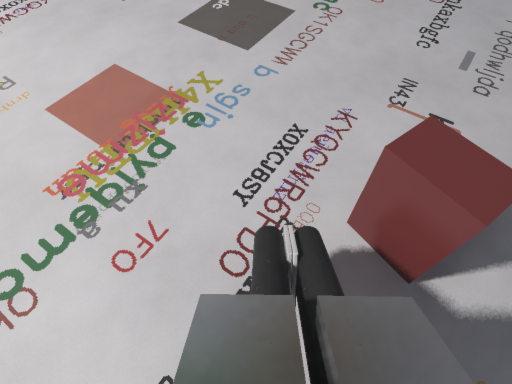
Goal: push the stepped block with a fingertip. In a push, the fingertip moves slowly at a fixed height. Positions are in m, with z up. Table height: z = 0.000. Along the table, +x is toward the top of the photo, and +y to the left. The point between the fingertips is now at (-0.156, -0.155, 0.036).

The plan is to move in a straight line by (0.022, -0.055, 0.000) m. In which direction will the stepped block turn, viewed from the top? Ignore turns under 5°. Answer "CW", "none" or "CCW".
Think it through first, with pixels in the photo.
The push goes from (287, 249) to (408, 202).
In the photo, it goes mostly right.
The center of mass is at (424, 204). Projected to the push's height, it's at (434, 193).
The push's line passes through the center of mass.
Pushing right, through the center of mass, slides it with almost no turn.
Answer: none

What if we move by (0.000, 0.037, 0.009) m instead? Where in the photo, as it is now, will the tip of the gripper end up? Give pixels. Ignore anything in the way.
(192, 240)

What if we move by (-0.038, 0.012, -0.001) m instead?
(257, 355)

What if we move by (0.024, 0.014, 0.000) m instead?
(253, 199)

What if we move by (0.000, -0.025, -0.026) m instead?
(334, 270)

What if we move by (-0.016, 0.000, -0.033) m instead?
(284, 309)

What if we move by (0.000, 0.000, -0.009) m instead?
(285, 257)

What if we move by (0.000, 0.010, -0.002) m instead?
(262, 251)
